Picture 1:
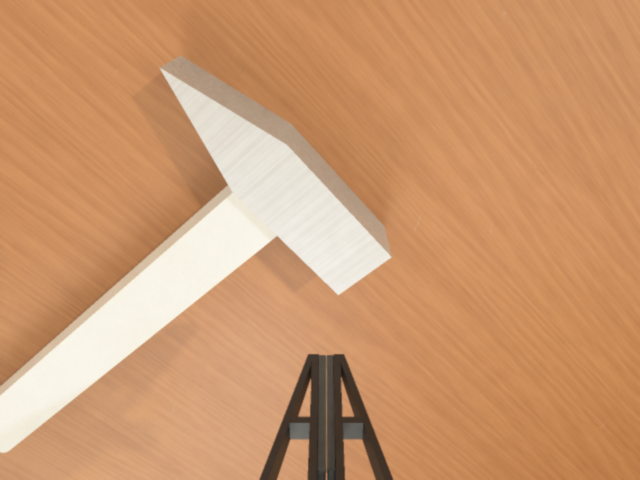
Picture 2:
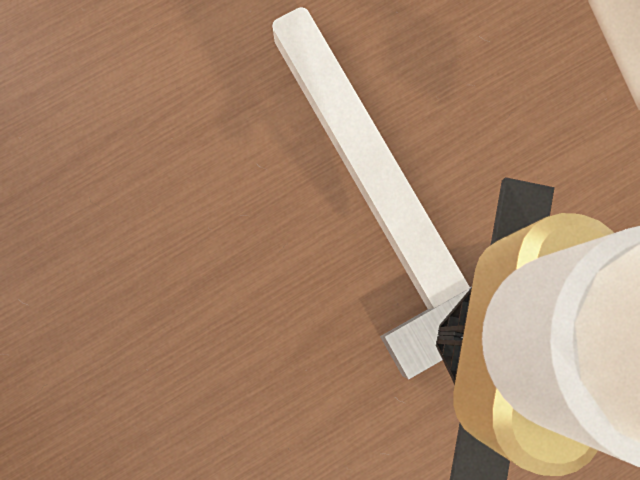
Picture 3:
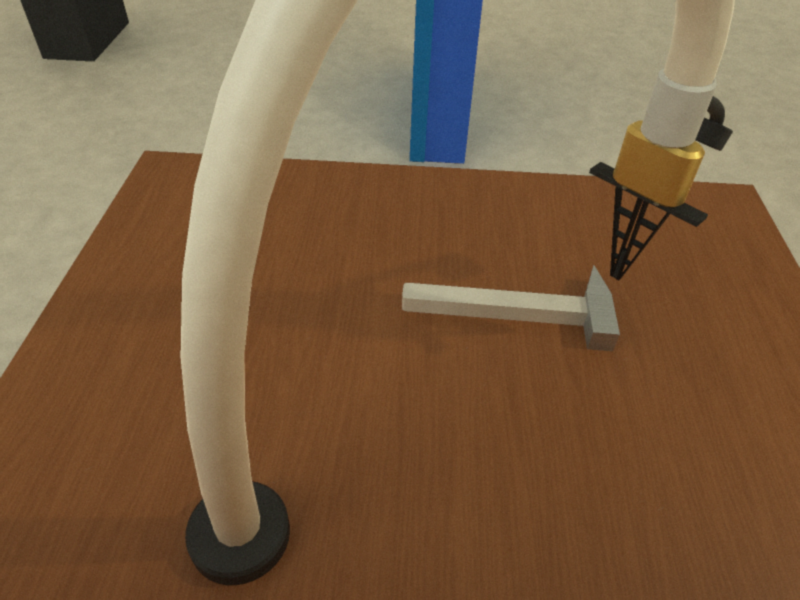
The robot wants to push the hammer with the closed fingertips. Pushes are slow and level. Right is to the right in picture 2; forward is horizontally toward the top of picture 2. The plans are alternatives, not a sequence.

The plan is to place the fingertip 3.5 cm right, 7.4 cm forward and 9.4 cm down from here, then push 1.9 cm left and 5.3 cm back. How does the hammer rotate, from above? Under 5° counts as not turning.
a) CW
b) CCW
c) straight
b

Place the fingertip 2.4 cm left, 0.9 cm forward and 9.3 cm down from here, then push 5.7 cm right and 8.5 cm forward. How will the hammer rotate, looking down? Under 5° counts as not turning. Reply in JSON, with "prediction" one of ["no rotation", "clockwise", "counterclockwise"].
{"prediction": "clockwise"}

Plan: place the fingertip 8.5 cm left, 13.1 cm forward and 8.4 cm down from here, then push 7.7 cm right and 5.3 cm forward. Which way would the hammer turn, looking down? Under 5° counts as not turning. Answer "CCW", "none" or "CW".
CW

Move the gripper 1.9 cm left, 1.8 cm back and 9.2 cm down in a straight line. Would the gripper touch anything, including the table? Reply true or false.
true

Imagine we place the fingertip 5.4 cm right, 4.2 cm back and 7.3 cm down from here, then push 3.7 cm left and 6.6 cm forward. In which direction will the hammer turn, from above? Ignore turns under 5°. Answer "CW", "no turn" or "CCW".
no turn

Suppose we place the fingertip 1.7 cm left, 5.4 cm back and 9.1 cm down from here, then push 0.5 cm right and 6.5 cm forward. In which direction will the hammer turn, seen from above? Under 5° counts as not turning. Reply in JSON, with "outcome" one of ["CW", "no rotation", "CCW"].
{"outcome": "CW"}

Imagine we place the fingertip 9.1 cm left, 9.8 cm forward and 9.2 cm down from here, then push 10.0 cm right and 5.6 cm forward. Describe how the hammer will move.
It slides, and turns clockwise by about 30° (seen from above).

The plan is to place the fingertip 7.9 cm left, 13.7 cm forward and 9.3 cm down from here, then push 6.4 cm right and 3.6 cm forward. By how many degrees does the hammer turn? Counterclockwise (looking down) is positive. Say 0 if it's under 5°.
-21

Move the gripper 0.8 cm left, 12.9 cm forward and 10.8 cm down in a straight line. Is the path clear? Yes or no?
No

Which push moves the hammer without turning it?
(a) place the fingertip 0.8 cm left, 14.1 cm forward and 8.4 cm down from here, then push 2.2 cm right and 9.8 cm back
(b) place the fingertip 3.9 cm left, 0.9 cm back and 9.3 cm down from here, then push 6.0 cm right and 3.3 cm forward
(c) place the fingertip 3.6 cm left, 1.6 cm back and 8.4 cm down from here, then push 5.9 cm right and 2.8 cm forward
(b)
